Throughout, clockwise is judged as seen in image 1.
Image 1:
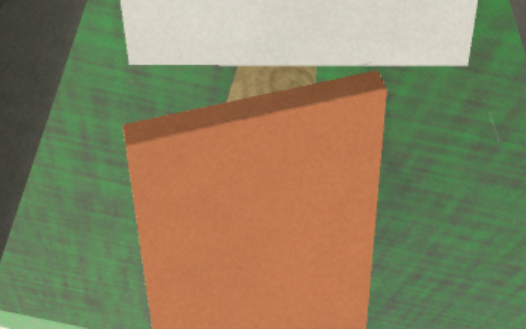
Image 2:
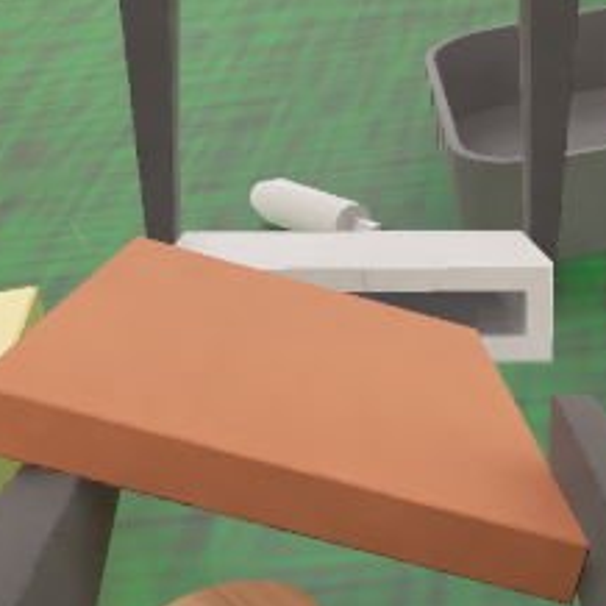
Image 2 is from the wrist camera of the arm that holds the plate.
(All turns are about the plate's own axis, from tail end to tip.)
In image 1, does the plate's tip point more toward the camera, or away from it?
toward
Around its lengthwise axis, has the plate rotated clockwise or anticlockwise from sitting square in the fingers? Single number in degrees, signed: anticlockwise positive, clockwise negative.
16
